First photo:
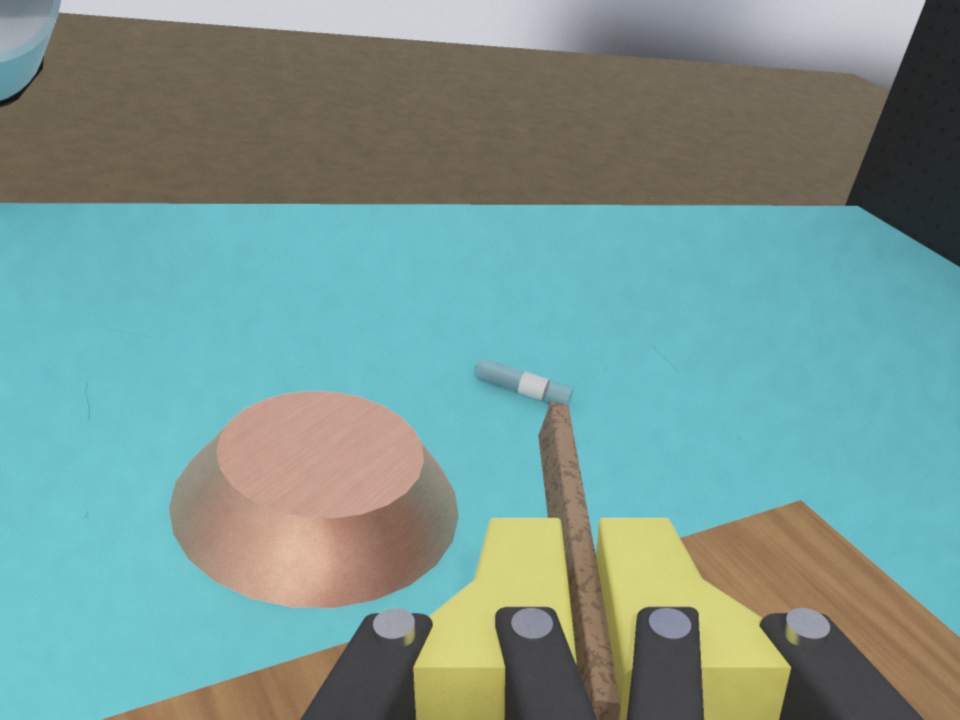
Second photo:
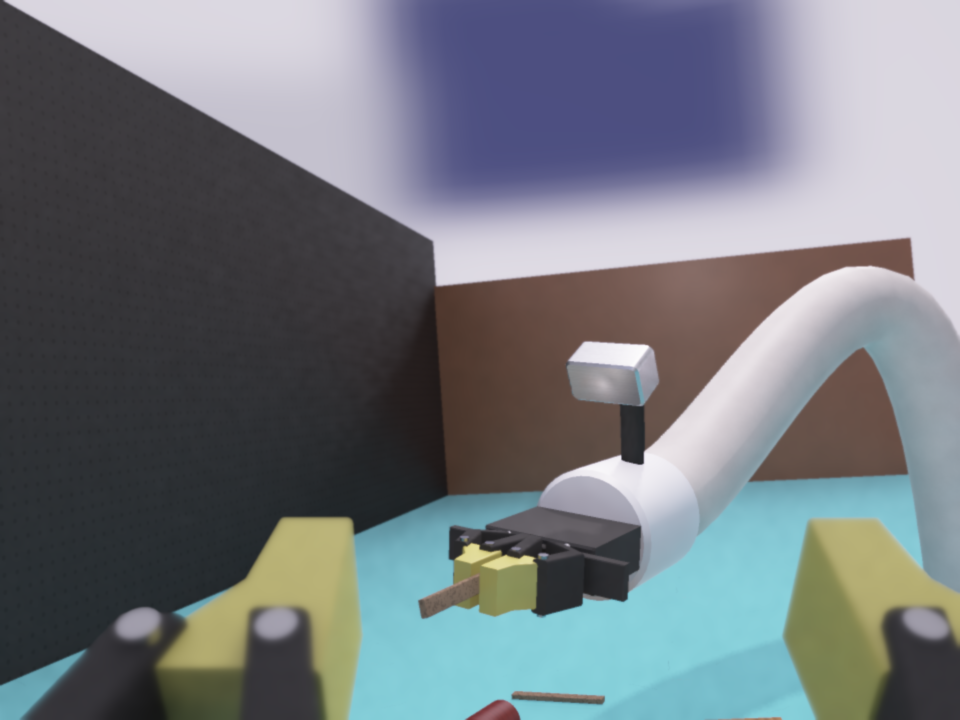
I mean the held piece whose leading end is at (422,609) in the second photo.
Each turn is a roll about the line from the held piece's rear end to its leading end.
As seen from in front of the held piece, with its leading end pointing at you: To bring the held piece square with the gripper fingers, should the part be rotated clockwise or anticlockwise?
Clockwise
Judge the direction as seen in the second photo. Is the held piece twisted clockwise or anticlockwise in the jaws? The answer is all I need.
Anticlockwise
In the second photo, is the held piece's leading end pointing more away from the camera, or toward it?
Toward
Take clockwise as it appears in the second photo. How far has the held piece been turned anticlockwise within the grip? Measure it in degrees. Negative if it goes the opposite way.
15
